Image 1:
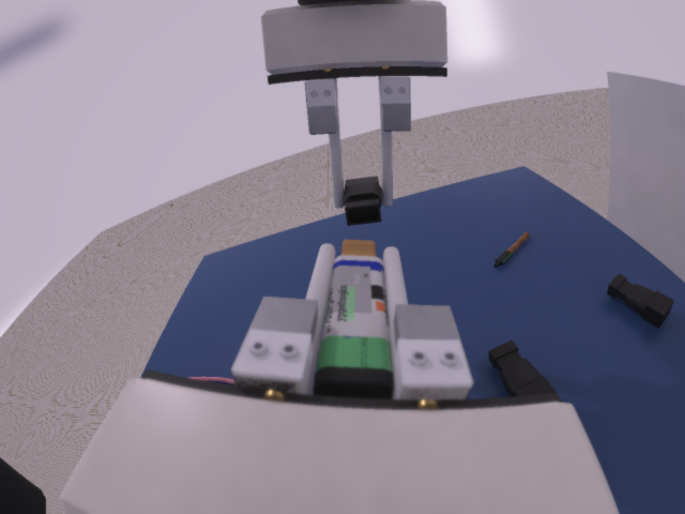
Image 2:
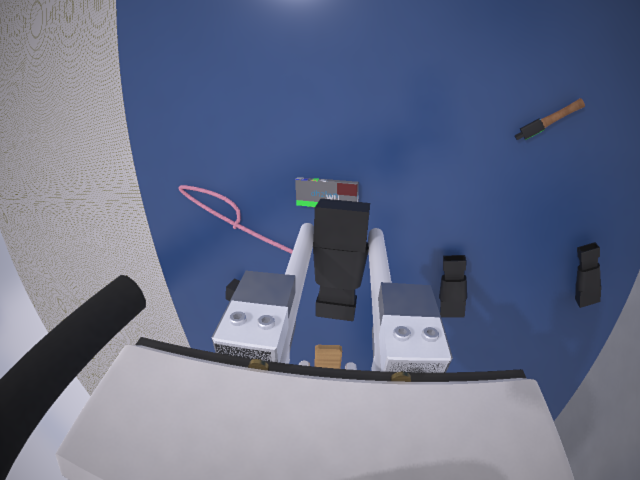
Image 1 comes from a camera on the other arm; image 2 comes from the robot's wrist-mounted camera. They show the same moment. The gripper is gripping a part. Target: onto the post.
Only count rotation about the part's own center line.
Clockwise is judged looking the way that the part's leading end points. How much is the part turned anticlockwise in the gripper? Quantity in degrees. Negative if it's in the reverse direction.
-5
